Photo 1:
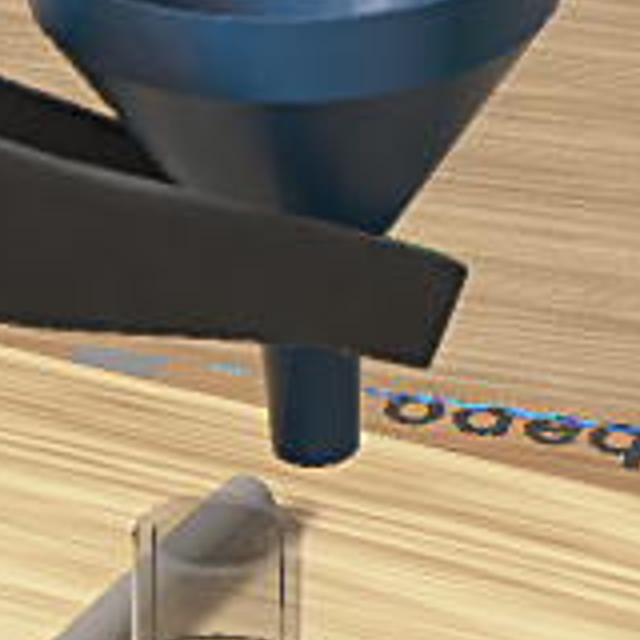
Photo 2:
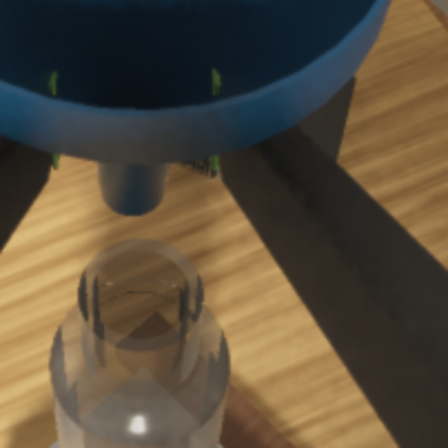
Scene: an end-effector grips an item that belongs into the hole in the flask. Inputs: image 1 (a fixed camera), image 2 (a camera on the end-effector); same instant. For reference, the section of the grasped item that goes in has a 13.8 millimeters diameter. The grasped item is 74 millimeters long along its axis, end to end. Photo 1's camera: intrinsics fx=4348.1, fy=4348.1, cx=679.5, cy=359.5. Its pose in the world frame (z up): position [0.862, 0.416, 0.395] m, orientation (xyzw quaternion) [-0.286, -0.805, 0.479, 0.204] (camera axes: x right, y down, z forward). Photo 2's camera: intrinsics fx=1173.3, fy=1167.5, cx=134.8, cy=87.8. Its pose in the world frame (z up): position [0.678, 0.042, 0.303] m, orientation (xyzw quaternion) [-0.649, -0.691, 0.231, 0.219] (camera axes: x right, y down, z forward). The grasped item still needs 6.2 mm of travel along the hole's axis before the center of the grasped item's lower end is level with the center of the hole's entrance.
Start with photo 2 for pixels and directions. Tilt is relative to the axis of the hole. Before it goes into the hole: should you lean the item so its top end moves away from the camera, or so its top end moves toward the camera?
away

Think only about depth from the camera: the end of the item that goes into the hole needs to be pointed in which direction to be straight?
Toward the camera

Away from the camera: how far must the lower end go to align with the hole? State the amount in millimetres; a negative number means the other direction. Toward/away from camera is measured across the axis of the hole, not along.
-16.7

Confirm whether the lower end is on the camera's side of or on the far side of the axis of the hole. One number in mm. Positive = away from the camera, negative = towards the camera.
16.7

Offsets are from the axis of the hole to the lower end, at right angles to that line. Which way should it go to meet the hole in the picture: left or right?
Right

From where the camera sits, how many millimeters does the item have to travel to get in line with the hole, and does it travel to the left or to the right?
1.5 mm, to the right
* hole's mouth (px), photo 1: (217, 533)
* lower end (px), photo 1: (315, 444)
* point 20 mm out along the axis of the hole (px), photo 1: (218, 389)
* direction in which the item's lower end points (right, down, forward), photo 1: [-0.01, 0.86, 0.51]
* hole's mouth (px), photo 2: (140, 293)
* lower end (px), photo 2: (132, 187)
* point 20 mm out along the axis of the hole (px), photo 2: (141, 232)
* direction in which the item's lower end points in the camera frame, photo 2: [-0.01, 0.54, 0.84]
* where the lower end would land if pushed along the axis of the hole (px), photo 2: (132, 206)
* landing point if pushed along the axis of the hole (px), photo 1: (314, 487)
